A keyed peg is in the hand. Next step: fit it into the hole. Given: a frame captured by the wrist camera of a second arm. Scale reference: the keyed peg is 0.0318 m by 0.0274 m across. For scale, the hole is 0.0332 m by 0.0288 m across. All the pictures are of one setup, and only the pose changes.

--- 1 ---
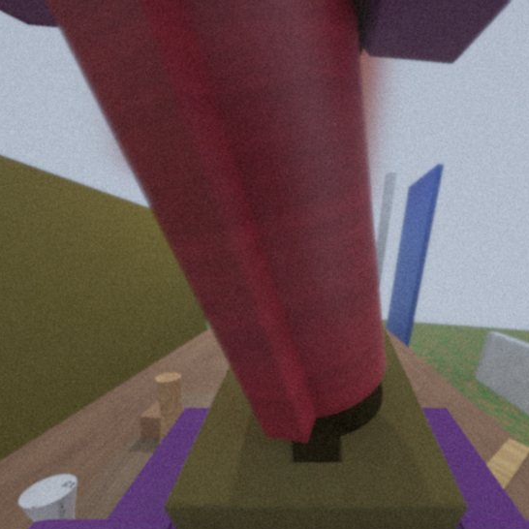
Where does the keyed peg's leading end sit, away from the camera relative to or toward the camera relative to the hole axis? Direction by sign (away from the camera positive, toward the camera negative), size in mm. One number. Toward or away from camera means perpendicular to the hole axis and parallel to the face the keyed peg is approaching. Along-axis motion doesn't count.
0.1
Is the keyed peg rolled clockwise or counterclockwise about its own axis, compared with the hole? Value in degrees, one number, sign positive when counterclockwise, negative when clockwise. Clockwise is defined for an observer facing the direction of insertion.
-17.0
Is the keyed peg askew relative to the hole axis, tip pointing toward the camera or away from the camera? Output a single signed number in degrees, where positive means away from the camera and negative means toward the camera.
1.4
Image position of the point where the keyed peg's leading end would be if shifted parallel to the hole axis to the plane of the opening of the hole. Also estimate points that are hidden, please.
(318,384)
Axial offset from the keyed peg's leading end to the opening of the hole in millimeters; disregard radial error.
5.0 mm

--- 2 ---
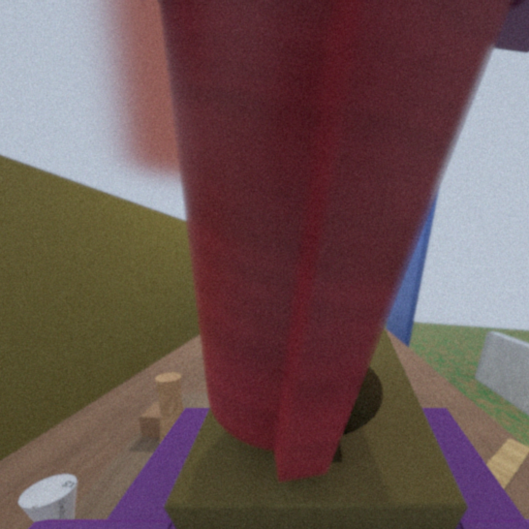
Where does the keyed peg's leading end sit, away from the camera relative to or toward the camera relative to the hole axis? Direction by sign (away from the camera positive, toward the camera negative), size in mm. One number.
-4.3
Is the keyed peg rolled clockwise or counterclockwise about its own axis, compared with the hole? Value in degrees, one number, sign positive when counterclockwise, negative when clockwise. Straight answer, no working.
15.1
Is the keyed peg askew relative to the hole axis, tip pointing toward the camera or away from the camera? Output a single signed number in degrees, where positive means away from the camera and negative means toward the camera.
6.0
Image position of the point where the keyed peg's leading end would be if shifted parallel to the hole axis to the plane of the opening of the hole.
(284,400)
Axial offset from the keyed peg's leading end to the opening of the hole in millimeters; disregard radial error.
3.7 mm

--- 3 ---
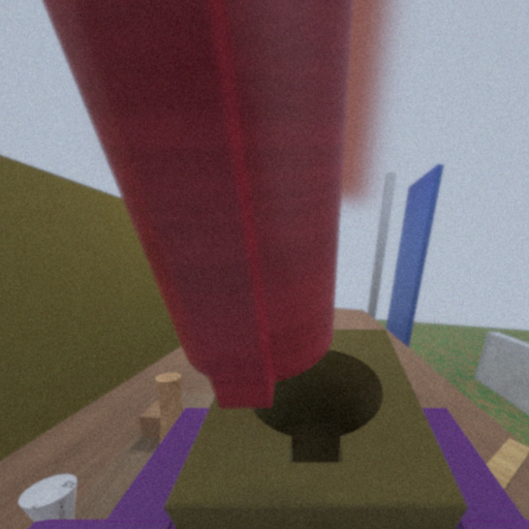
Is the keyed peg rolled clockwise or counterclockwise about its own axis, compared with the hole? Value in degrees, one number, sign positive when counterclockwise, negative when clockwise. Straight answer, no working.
2.4
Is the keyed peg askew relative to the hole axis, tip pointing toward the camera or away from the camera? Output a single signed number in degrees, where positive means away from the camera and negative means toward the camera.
6.6
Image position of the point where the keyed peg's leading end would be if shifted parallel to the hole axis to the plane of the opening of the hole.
(268,384)
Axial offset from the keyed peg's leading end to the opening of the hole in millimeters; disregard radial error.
13.2 mm

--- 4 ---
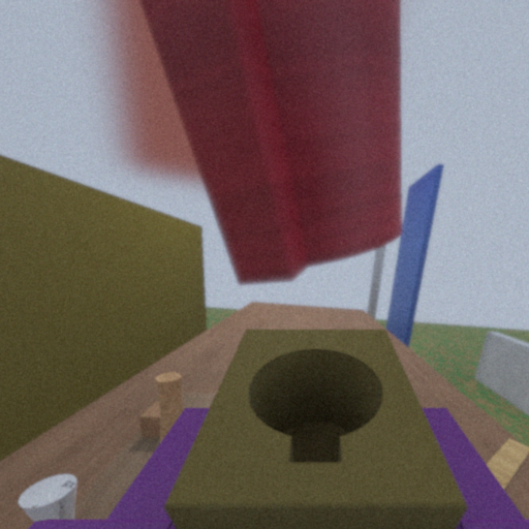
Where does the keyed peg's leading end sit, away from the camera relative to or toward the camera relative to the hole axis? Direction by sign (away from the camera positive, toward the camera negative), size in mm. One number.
2.1
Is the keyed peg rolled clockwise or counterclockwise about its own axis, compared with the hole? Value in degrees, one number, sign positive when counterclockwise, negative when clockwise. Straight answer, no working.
-18.8
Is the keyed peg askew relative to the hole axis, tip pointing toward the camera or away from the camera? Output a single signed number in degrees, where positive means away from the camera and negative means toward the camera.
-0.5
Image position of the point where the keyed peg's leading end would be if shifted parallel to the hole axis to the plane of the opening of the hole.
(315,378)
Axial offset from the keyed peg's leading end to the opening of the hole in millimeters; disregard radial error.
28.7 mm

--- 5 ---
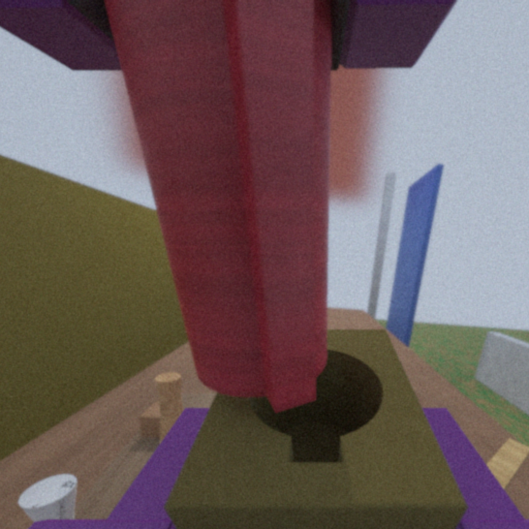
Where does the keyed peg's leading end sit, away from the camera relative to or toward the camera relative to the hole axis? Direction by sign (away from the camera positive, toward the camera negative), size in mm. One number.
4.5
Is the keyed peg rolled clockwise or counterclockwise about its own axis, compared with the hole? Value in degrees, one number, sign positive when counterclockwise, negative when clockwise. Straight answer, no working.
26.9
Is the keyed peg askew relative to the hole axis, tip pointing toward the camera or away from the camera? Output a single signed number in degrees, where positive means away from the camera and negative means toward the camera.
-6.0
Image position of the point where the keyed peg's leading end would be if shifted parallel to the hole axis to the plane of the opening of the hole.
(266,375)
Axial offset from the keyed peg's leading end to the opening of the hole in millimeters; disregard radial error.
4.7 mm

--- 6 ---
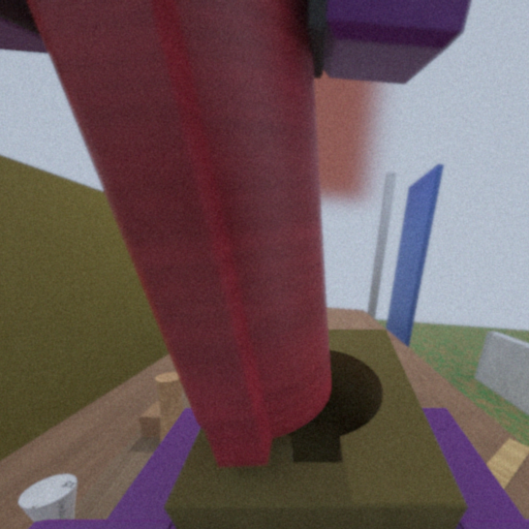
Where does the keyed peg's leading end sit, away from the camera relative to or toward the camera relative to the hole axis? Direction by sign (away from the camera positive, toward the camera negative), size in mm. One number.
-1.9
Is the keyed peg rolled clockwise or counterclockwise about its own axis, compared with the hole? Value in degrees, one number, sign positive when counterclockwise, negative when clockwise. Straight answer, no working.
0.0
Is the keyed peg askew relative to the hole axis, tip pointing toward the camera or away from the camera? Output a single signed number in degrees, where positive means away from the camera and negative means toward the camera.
-3.9
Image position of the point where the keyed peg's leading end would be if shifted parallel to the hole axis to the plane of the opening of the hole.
(265,394)
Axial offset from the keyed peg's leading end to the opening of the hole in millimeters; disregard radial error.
1.7 mm

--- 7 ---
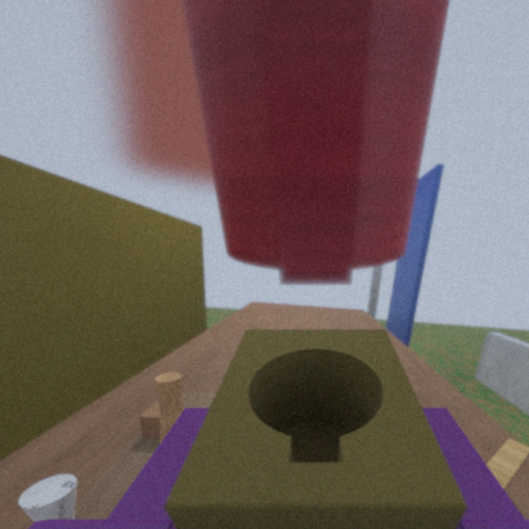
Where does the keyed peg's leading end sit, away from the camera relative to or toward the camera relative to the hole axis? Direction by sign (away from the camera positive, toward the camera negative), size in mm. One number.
0.0
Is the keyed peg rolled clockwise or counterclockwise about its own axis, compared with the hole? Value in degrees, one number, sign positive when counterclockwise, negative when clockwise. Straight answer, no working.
0.0
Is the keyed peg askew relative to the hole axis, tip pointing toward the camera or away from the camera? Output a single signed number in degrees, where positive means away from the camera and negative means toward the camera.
0.0
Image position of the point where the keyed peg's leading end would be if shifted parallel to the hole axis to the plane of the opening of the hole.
(315,384)
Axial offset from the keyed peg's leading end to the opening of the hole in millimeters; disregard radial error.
28.7 mm

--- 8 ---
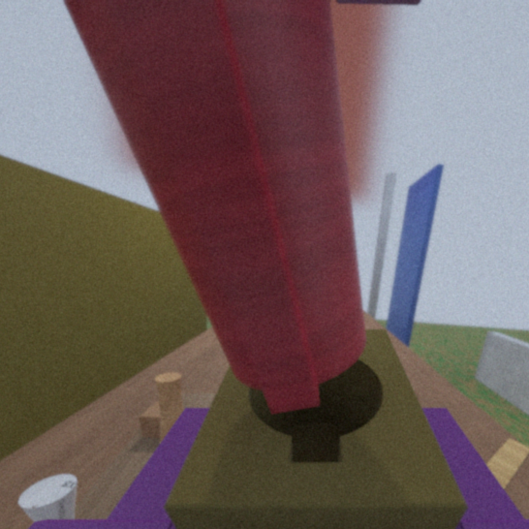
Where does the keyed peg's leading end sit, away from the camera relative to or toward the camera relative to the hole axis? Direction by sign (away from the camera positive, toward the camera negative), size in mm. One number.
1.6
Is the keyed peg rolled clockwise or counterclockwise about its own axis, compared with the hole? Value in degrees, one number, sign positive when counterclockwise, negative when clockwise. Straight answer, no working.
2.1
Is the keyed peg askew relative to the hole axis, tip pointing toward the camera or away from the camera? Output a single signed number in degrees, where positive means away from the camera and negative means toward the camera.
-0.8
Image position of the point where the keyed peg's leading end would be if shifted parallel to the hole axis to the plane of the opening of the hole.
(299,380)
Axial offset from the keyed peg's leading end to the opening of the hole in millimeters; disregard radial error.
9.2 mm
